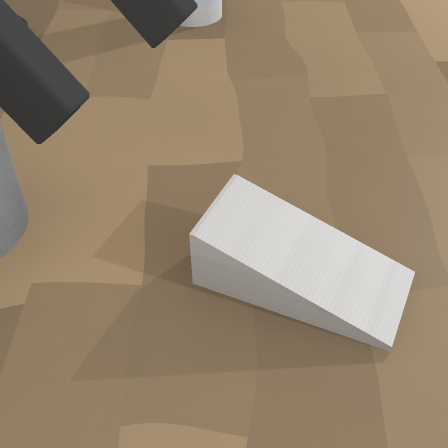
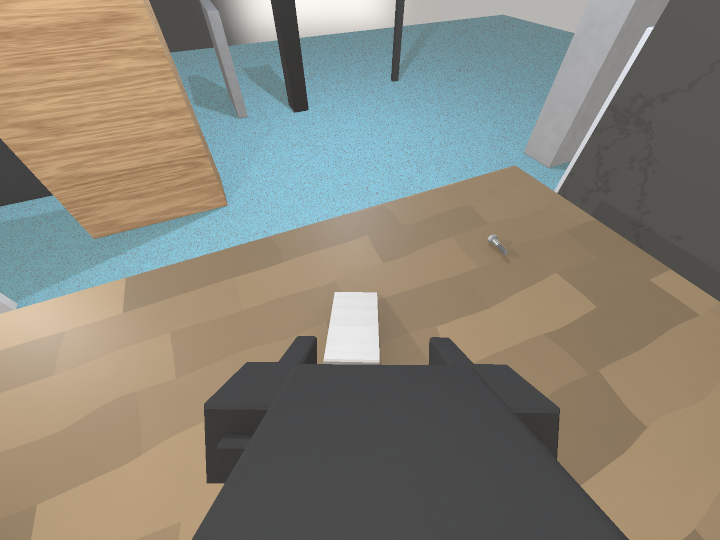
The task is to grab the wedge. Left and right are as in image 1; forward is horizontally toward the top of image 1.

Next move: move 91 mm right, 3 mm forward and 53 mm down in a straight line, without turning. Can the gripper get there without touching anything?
Yes
